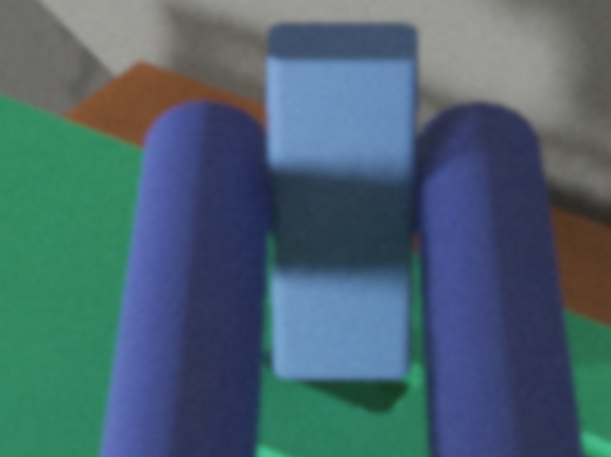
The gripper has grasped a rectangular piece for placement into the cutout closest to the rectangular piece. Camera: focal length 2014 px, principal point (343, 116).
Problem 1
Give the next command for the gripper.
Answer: Roll the rectangular piece 33° clockwise, as seen from its back end. Then push it straight in.

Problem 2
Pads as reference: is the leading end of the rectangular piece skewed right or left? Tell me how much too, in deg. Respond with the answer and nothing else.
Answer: 0°

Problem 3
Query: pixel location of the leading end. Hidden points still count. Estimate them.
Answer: (343, 355)

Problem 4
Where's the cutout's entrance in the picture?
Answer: (342, 366)

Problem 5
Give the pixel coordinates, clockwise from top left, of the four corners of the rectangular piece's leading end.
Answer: (276, 334), (410, 334), (412, 377), (274, 377)

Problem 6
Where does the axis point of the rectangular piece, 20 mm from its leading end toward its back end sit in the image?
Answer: (343, 159)

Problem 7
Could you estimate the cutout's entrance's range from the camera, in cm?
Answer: 17.1 cm

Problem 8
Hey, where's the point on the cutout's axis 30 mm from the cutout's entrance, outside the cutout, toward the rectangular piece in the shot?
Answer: (342, 64)

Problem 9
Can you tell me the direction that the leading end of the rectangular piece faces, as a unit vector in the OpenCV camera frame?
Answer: [0.00, 0.83, 0.55]

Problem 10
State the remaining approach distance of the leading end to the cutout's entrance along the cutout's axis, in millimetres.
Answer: 1 mm

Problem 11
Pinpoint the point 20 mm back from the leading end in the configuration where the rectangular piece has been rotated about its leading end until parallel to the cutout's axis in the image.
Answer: (343, 159)

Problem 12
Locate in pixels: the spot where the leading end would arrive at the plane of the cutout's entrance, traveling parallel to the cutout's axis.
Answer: (343, 367)

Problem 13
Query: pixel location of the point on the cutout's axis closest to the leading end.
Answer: (342, 355)
